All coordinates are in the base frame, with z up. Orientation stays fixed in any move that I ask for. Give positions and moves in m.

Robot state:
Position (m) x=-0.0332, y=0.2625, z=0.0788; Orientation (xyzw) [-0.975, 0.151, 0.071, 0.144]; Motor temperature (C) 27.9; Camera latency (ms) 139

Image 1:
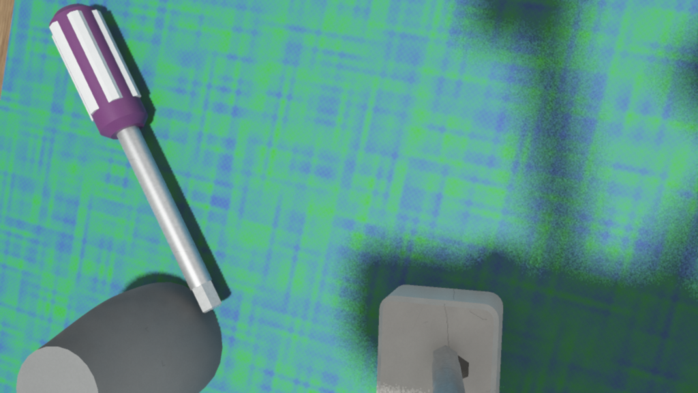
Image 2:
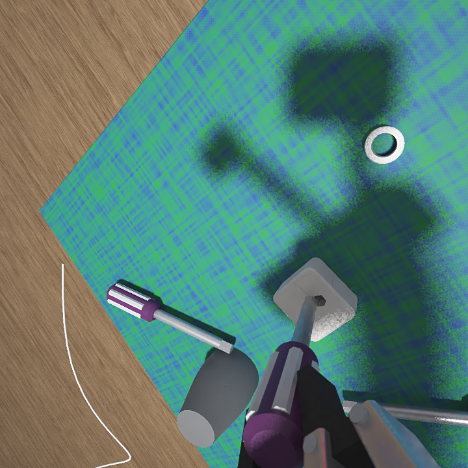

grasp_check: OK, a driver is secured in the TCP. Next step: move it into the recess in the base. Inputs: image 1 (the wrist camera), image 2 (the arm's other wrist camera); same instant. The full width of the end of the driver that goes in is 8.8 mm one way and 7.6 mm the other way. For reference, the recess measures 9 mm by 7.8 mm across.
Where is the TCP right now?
x=-0.0332, y=0.2625, z=0.0788
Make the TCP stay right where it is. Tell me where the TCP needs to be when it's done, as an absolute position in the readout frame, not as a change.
x=-0.0332, y=0.2625, z=0.0788
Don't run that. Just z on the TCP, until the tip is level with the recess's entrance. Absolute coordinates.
x=-0.0332, y=0.2625, z=0.0764
